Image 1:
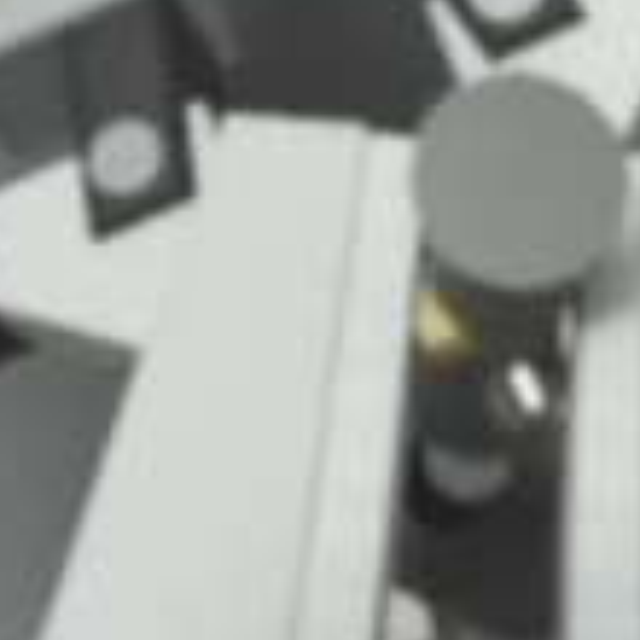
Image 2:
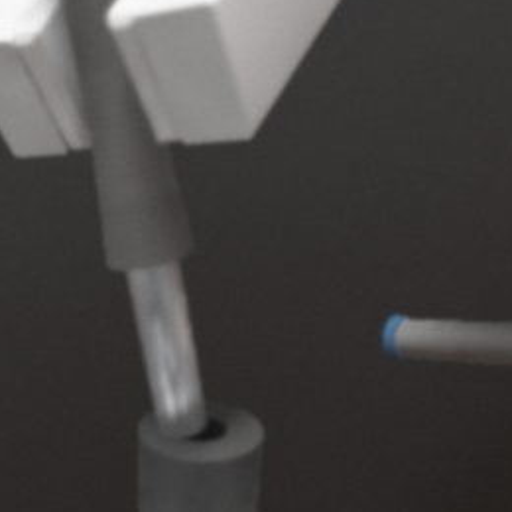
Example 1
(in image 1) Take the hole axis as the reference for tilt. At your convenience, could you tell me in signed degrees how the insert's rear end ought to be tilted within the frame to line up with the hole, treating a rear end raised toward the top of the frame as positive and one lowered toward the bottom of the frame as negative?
-4.0°
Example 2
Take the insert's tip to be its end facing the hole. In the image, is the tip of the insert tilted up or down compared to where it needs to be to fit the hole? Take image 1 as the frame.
down
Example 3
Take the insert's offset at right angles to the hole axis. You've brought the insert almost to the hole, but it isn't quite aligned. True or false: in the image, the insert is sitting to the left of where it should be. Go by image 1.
False
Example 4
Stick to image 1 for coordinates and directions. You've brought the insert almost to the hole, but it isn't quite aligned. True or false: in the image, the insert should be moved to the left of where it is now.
True
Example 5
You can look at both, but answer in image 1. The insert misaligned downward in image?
No
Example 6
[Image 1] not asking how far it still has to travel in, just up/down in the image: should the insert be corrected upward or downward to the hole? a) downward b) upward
a
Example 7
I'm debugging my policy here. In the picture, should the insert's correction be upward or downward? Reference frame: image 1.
Downward
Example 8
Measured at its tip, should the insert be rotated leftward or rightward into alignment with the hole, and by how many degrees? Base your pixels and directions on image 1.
Rightward, 10.0°
